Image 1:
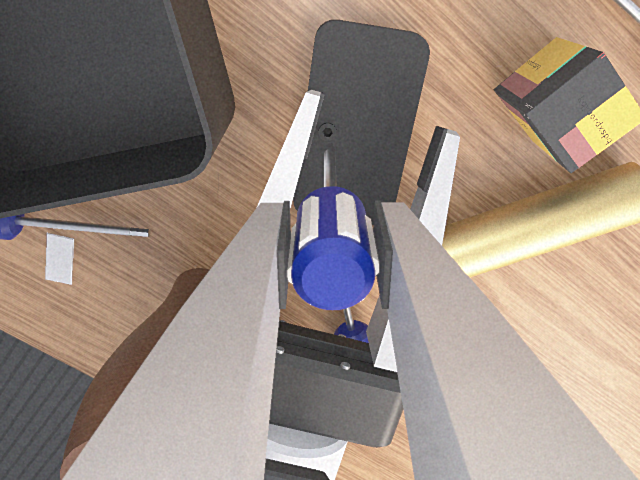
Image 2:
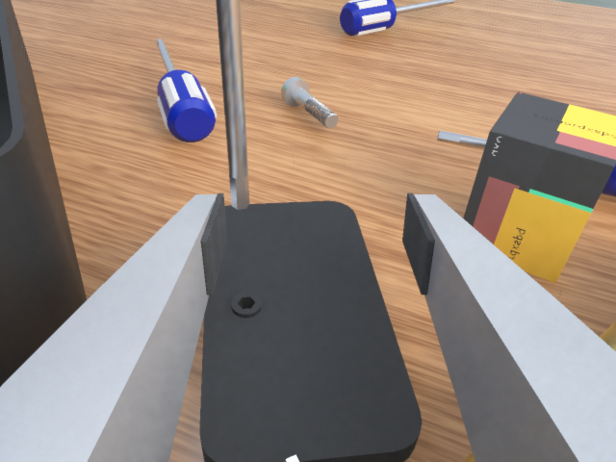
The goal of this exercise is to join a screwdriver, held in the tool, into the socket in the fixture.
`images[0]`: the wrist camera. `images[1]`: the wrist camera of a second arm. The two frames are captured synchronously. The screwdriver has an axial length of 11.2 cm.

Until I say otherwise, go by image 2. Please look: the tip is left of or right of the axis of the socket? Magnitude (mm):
left, 0.2 mm
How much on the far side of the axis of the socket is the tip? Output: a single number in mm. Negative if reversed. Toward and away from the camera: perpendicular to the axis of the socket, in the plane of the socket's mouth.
+3.2
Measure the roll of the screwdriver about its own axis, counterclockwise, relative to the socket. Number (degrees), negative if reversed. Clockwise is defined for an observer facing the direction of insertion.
+8
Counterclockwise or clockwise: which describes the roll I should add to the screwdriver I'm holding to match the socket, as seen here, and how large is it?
Clockwise, 8°.
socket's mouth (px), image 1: (327, 132)
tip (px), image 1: (329, 147)
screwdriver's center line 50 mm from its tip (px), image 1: (330, 190)
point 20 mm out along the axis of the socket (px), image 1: (328, 144)
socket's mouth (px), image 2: (246, 302)
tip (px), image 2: (240, 205)
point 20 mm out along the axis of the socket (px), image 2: (244, 253)
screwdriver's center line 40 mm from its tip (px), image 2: (231, 54)
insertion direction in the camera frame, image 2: [-0.04, 0.77, 0.63]
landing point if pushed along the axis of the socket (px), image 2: (245, 295)
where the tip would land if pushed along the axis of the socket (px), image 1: (328, 126)
